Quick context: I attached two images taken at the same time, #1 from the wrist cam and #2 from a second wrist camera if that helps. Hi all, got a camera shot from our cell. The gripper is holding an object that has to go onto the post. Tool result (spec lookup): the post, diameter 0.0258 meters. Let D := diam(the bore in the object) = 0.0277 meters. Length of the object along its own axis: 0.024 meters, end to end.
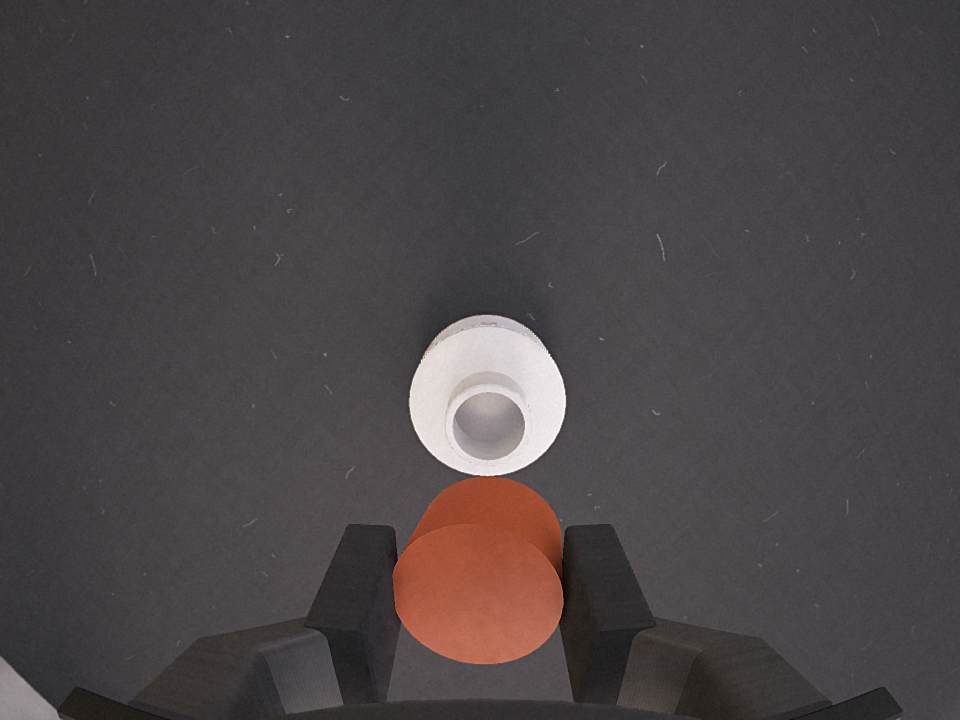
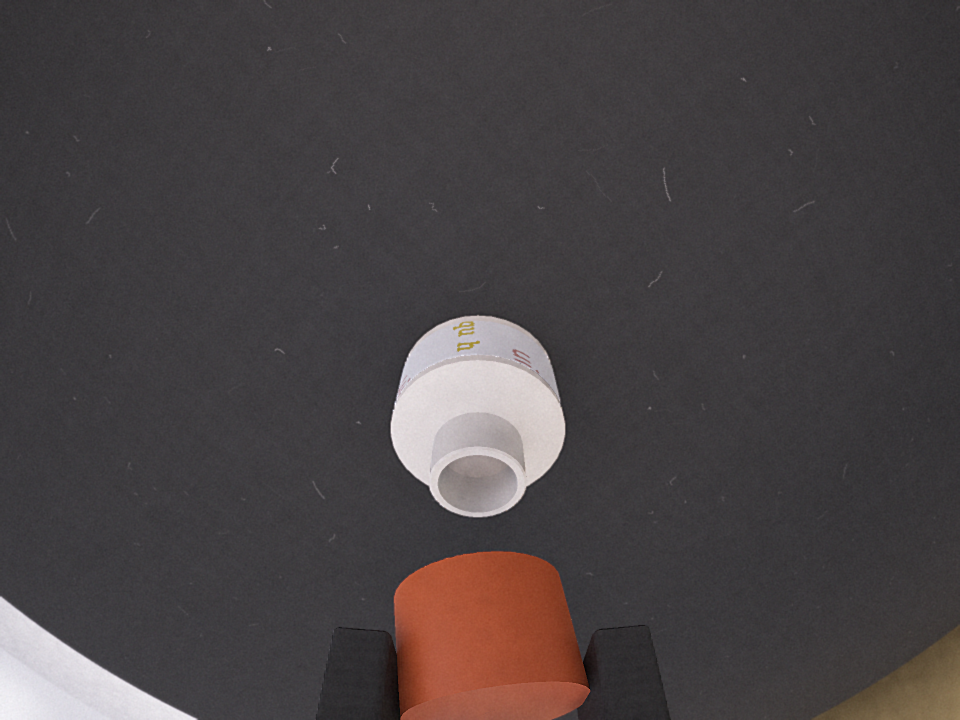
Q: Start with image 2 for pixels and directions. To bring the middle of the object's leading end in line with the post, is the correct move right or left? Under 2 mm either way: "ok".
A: ok
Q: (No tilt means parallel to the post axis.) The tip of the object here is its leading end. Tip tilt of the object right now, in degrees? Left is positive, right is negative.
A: +8°
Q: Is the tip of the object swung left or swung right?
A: It's swung left.
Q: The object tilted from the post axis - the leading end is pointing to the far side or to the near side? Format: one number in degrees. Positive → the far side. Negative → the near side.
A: -5
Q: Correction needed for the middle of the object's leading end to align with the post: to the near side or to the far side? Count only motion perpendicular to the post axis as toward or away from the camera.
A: far side
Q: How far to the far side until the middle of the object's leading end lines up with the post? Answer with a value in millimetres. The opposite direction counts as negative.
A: 11
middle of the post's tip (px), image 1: (488, 427)
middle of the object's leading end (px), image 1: (490, 541)
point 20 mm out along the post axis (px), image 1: (489, 454)
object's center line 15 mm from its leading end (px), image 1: (481, 576)
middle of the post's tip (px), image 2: (477, 485)
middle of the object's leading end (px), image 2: (478, 595)
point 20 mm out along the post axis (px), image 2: (477, 543)
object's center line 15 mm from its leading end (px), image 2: (489, 667)
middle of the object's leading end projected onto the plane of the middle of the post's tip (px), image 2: (478, 452)
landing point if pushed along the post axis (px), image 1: (487, 462)
